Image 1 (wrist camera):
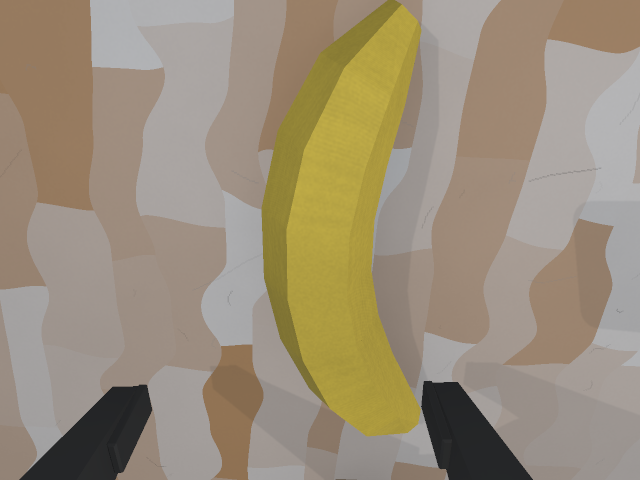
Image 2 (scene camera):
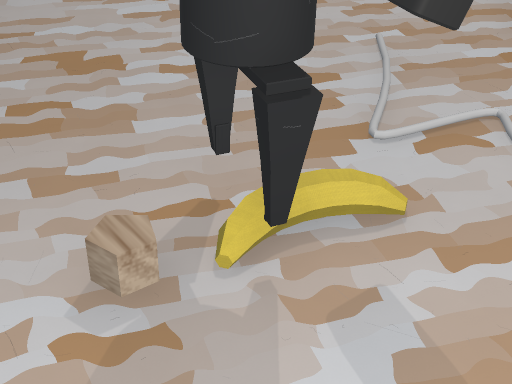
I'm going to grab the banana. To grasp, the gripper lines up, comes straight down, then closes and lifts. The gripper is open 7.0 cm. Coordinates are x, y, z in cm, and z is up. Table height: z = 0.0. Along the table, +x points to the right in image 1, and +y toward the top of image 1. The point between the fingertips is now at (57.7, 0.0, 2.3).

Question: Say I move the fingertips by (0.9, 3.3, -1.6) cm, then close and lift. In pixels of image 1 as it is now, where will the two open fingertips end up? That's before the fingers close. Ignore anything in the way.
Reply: (188, 253) and (455, 249)

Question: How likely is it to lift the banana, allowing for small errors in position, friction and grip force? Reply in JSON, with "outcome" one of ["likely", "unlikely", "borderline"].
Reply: {"outcome": "likely"}

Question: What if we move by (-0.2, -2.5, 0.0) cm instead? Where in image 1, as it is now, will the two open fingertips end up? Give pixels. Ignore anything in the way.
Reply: (154, 465) and (405, 462)
